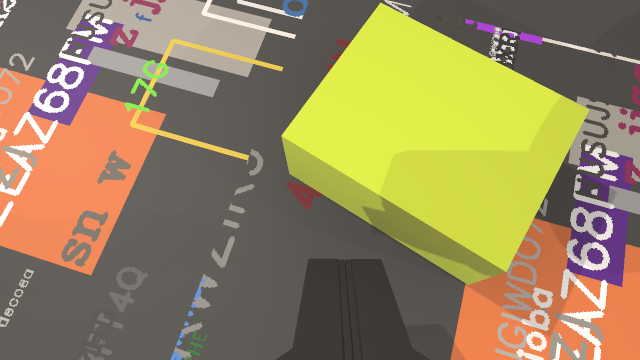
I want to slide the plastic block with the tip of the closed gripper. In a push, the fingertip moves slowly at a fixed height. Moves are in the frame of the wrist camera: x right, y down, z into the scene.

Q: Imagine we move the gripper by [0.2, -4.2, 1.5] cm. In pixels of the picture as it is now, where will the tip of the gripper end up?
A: [347, 144]

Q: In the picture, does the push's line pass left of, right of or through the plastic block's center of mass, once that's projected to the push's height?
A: Left of it

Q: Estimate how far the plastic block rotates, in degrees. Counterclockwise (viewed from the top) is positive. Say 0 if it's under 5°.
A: -23
